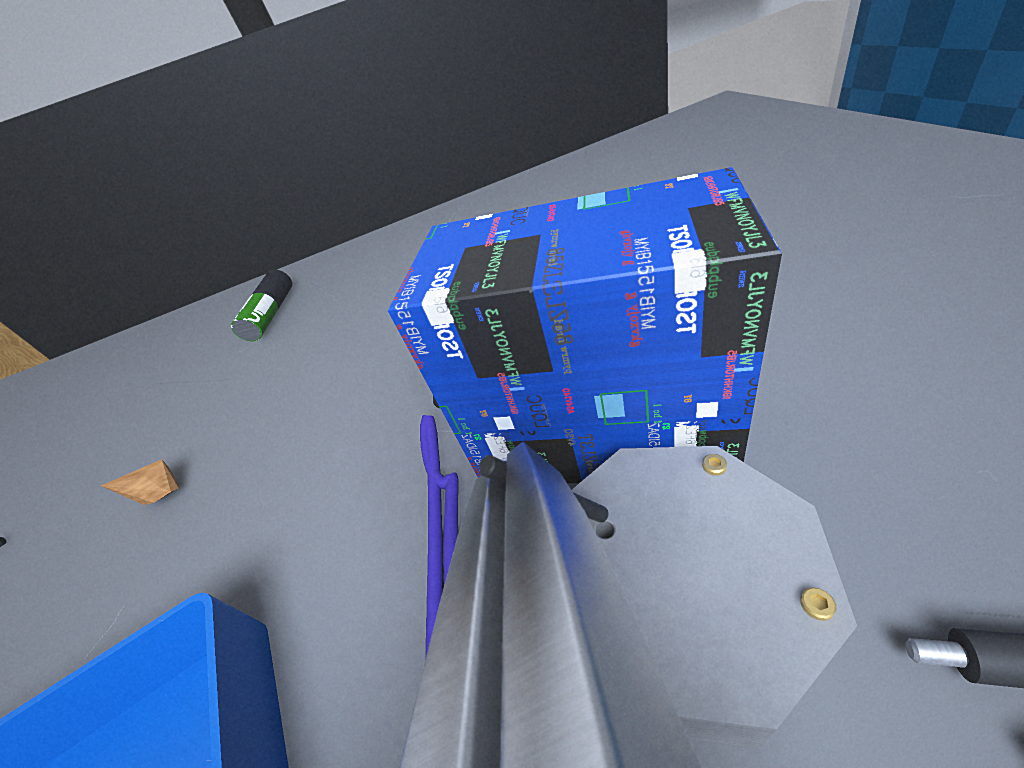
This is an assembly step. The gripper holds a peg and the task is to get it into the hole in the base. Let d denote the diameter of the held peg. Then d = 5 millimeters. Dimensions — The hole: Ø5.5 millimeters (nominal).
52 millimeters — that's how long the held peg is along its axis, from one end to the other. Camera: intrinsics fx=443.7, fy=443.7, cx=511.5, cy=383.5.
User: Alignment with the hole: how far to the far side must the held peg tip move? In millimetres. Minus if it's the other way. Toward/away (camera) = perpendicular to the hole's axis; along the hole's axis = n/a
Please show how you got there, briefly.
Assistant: Tip at (601, 514), hole at (604, 529)
Gap along the axis ≈ 1.1 mm
Pushed straight in, it lands at (602, 516)
Its miss has a component of 13.0 px to the far side
Scale that way ≈ 3.12 px/mm
Offset = 13.0 / 3.12 = 4.2 mm
Final answer: -4.2
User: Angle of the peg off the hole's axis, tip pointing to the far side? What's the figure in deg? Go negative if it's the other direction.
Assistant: 10
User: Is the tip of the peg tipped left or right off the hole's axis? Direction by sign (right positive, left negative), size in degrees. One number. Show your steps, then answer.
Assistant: Tip at (601, 514)
50 mm back along its center line: (490, 467)
If it were straight, that would be at (577, 404)
The difference has a component of 97.7 px left
At about 4.39 px/mm, that's 97.7 / 4.39 = 22.3 mm
Its back end leans asin(22.3 / 50) = 26° that way, so its tip points right
Final answer: 26
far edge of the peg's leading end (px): (600, 508)
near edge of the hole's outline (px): (606, 537)
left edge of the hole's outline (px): (595, 530)
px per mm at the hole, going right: 3.4
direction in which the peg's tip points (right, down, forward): [0.64, 0.41, 0.65]
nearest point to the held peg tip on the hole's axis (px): (604, 527)
